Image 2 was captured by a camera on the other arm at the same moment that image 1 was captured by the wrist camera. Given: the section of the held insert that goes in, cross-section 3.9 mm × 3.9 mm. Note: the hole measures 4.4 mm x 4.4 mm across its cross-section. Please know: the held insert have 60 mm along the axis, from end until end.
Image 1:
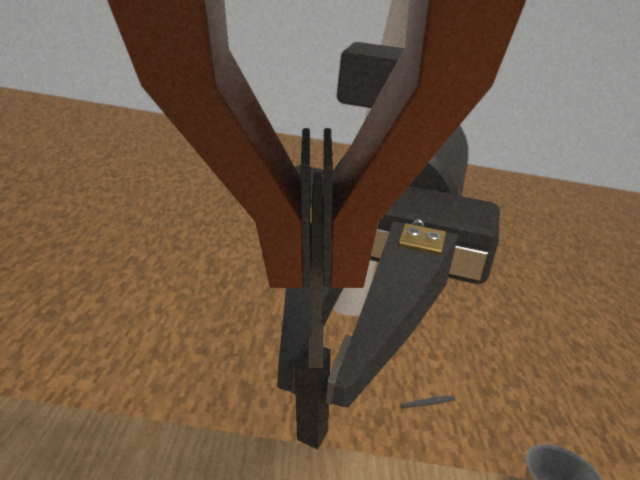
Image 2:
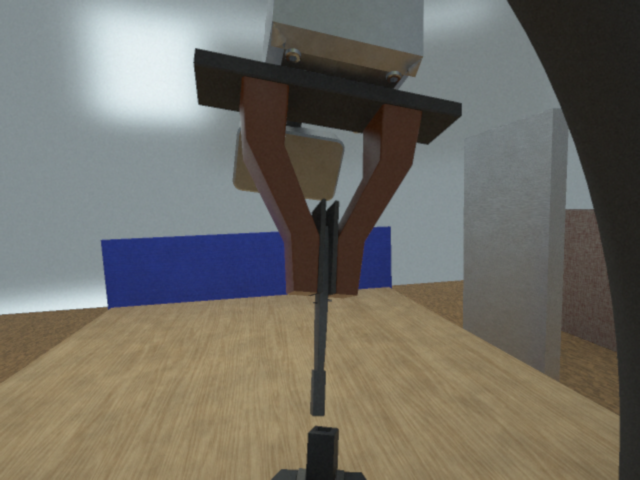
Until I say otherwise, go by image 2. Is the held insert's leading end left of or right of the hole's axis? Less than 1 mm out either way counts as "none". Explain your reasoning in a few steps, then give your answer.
Tip at (317, 415), hole at (323, 429)
Gap along the axis ≈ 2.9 mm
Pushed straight in, it lands at (316, 424)
Its miss has a component of 7.3 px left
Scale that way ≈ 3.31 px/mm
Offset = 7.3 / 3.31 = 2.2 mm
So: left

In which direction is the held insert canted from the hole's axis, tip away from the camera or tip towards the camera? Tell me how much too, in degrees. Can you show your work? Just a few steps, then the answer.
If it were straight, the held insert would be seen about 78° from end-on
It's seen about 78° from end-on
Its rear end leans 78 - 78 = 0°
So: 0 degrees

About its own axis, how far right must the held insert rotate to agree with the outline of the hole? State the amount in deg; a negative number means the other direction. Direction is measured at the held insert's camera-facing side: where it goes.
-27

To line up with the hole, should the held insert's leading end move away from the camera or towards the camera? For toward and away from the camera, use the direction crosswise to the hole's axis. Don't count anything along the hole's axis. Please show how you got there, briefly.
Image 2: tip at (317, 415), hole at (323, 429)
Image 1: tip at (315, 362), hole at (312, 353)
Let g be the gap along the axis, d the offset away from image 2's camera, and s the offset to the right in image 2
s ≈ -2.2 mm
In image 2 it looks 4.0 mm out along the axis: 0.97 g + 0.24 d = 4.0
In image 1 it looks -2.4 mm out along the axis: 0.63 g - 0.75 d + 0.2 s = -2.4
Solving: g = 2.9 mm, d = 5.0 mm
So: towards
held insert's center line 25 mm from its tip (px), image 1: (316, 298)
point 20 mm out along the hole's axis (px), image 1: (312, 304)
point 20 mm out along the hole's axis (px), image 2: (326, 359)
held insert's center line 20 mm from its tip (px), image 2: (319, 348)
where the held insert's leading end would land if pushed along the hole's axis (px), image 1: (315, 368)

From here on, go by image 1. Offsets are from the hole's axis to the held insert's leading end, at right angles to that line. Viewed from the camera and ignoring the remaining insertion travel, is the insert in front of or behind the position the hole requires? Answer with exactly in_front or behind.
in_front
